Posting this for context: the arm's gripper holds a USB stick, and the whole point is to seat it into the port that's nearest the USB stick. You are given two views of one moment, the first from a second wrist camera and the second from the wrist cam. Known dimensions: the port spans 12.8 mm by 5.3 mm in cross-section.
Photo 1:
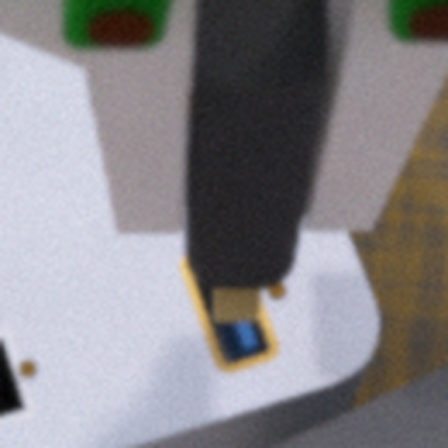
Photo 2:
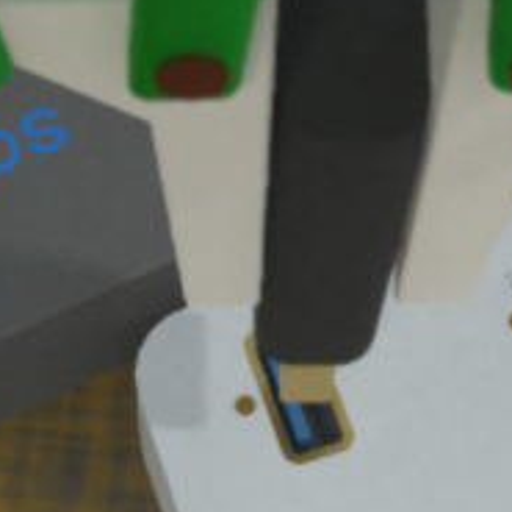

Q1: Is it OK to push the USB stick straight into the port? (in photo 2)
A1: No. Turn the USB stick 18° counterclockwise, as seen from its back end. Then guide it straight in.
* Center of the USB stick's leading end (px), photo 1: (234, 267)
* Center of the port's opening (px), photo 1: (228, 306)
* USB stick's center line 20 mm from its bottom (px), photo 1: (242, 180)
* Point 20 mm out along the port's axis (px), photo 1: (238, 229)
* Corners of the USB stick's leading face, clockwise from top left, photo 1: (211, 214), (255, 213), (258, 322), (213, 323)
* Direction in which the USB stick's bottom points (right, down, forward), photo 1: [0.10, 0.31, 0.95]
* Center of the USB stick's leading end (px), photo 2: (303, 342)
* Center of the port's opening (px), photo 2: (298, 390)
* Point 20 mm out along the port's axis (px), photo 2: (310, 304)
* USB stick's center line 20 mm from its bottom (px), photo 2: (320, 244)
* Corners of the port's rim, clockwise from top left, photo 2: (251, 340), (302, 325), (345, 440), (294, 456)
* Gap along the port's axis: 11 mm
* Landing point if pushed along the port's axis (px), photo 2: (297, 387)
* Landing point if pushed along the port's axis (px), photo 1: (229, 308)
